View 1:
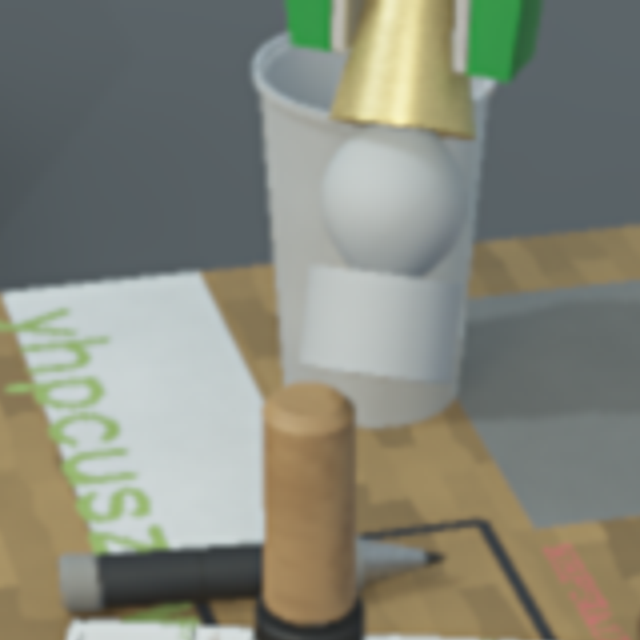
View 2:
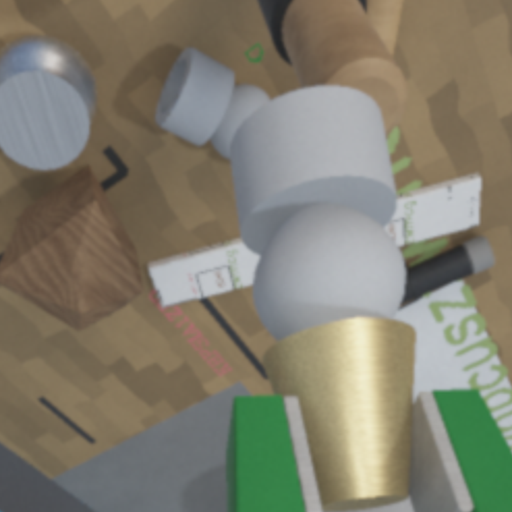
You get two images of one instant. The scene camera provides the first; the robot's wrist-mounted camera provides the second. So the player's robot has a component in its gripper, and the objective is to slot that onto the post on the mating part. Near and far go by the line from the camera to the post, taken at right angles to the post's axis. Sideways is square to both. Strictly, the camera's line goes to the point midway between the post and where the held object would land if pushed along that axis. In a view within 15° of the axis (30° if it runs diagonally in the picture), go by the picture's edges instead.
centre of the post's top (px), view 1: (308, 398)
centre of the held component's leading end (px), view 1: (375, 374)
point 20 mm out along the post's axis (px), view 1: (307, 277)
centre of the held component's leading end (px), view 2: (304, 138)
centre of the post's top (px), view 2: (363, 112)
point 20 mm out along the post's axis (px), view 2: (395, 176)
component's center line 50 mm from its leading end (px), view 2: (352, 443)
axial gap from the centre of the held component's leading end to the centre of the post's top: 5.4 mm
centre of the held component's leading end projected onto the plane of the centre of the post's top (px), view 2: (298, 122)
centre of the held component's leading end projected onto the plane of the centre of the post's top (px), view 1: (374, 406)

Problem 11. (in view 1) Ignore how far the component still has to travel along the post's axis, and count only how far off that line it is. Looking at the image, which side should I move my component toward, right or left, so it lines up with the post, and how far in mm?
Left, 10.3 mm

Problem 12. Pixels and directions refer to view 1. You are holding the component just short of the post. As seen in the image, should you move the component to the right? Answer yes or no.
No

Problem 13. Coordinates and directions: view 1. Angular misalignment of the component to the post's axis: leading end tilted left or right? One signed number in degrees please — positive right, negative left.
-6

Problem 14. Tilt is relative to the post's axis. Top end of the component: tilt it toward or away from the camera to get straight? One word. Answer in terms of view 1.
toward

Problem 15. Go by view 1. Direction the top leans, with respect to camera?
Away from the camera.

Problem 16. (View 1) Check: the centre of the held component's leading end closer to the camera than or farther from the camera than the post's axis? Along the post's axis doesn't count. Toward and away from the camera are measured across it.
closer

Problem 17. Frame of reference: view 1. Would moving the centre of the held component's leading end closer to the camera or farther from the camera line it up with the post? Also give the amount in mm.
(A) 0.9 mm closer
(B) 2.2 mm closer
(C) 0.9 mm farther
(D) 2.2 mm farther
D
